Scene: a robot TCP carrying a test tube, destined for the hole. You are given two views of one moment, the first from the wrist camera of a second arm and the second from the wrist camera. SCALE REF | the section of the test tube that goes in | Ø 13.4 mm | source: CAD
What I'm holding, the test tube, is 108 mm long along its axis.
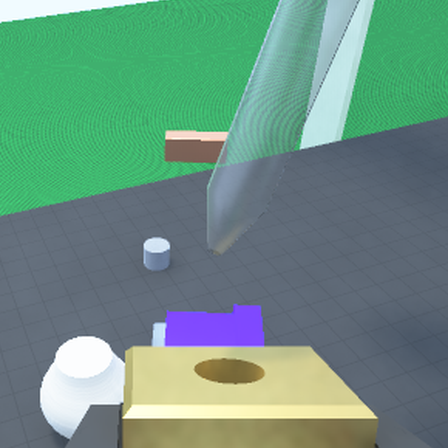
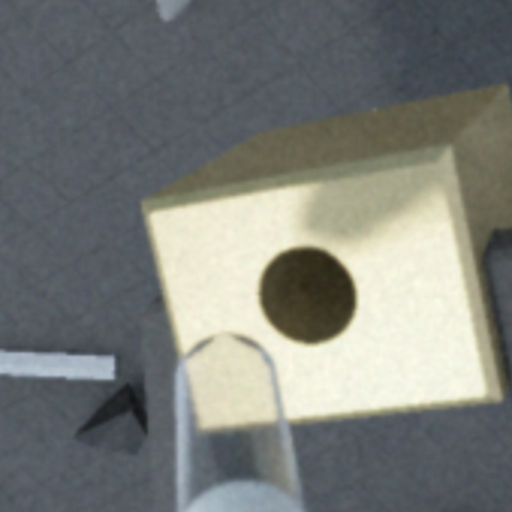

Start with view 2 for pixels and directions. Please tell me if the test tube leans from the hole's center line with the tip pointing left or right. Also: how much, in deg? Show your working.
Tip at (224, 345)
30 mm back along its center line: (233, 440)
If it were straight, that would be at (146, 421)
The difference has a component of 83.2 px right
At about 8.06 px/mm, that's 83.2 / 8.06 = 10.3 mm
Its back end leans asin(10.3 / 30) = 20° that way, so its tip points left
Final answer: 20 deg left
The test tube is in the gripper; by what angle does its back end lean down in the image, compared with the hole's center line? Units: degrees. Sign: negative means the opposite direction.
3
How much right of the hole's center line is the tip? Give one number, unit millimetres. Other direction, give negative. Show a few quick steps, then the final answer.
Tip at (224, 345), hole at (307, 296)
Gap along the axis ≈ 27.3 mm
Pushed straight in, it lands at (278, 292)
Its miss has a component of 29.0 px left
Scale that way ≈ 6.25 px/mm
Offset = 29.0 / 6.25 = 4.6 mm
Final answer: -4.6
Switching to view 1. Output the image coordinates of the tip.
(214, 251)
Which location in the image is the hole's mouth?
(229, 370)
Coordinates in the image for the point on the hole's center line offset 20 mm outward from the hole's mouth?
(234, 285)
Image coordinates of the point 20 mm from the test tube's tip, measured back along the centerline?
(251, 162)
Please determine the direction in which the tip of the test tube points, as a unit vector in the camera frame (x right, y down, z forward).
[-0.32, 0.85, 0.41]
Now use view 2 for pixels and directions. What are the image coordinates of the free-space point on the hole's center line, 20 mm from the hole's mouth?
(271, 334)
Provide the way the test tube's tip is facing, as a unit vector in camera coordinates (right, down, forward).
[-0.01, -0.32, 0.95]
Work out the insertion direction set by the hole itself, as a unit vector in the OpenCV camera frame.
[0.33, -0.25, 0.91]
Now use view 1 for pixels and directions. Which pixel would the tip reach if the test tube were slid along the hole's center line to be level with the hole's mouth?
(209, 368)
